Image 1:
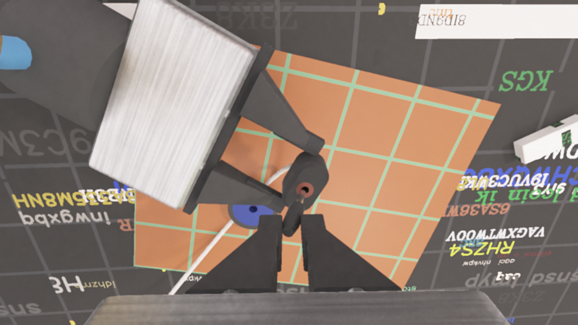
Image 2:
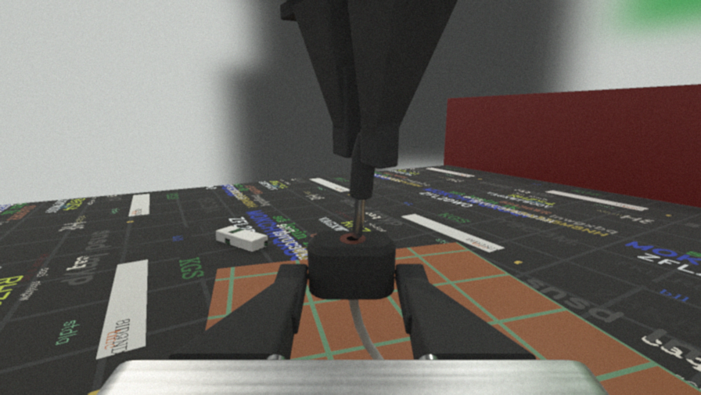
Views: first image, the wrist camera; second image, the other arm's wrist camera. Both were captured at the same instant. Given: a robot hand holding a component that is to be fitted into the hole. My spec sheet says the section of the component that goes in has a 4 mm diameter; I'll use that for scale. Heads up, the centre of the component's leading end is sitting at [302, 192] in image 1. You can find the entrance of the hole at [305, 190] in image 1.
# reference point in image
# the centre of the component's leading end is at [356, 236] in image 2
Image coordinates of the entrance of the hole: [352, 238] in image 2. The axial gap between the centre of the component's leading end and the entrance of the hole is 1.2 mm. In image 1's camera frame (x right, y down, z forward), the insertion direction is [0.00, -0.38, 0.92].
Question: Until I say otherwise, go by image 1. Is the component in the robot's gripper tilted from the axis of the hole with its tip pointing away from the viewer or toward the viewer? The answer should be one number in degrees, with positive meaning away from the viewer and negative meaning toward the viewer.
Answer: 4

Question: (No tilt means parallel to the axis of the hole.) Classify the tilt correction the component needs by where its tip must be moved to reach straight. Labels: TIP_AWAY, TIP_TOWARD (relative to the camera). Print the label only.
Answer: TIP_TOWARD

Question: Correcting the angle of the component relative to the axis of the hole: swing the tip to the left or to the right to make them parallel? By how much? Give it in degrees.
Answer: left, 12 deg

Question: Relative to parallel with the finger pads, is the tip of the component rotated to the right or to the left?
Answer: right

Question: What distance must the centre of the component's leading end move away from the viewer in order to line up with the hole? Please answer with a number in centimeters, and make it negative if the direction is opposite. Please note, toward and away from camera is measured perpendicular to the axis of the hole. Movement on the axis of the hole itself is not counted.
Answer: -0.1

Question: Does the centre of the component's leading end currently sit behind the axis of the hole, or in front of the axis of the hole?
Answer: behind

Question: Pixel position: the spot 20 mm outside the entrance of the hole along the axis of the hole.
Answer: [307, 208]

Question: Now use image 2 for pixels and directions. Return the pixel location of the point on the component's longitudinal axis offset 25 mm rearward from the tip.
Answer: [362, 175]

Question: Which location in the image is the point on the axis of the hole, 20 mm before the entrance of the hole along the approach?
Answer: [352, 187]

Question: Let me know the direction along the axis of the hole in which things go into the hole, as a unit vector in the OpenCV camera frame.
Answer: [0.00, 0.95, 0.30]

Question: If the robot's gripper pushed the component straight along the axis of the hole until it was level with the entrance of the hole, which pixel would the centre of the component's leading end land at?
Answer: [356, 239]

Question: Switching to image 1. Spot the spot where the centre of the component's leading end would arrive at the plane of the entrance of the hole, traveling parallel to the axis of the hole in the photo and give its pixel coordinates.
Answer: [302, 191]

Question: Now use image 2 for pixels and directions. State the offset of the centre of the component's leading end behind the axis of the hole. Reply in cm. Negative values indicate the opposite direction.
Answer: -0.1

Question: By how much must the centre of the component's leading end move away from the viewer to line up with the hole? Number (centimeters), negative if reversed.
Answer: 0.1
